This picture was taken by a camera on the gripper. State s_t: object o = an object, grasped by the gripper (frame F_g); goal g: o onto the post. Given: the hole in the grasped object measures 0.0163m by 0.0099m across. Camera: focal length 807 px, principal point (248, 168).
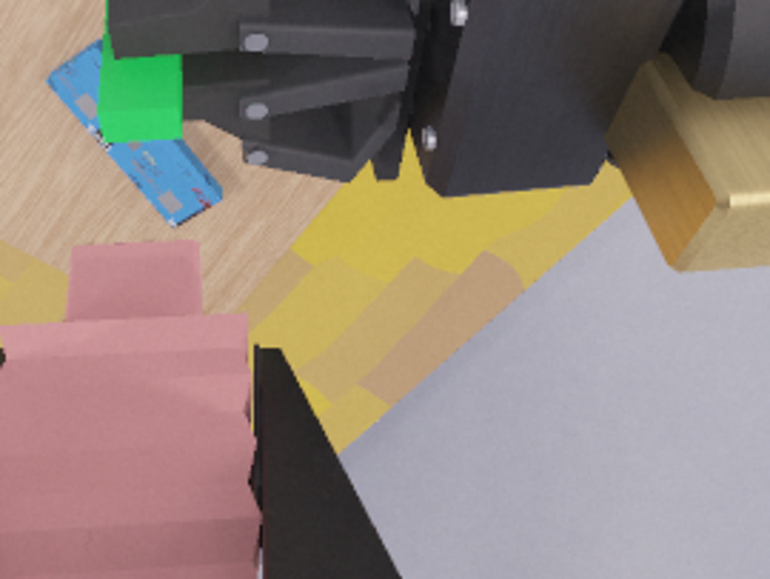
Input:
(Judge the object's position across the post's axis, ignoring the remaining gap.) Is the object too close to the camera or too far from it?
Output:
Too far

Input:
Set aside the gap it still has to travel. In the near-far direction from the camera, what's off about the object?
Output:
It's too far from the camera.
